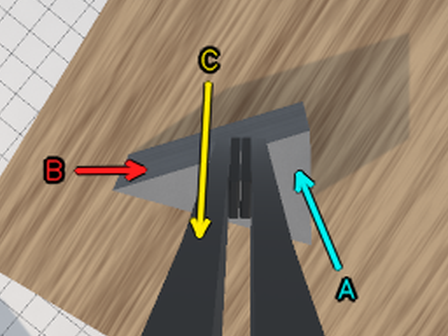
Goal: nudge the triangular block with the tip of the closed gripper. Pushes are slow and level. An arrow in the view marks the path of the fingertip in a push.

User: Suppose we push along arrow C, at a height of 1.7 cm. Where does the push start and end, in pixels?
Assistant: From (208, 84) to (199, 234)

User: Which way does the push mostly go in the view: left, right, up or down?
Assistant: down

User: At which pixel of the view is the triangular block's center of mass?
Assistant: (244, 169)

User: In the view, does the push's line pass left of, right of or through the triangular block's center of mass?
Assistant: Left of it

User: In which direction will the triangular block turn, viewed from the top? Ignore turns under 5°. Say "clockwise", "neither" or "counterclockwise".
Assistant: counterclockwise
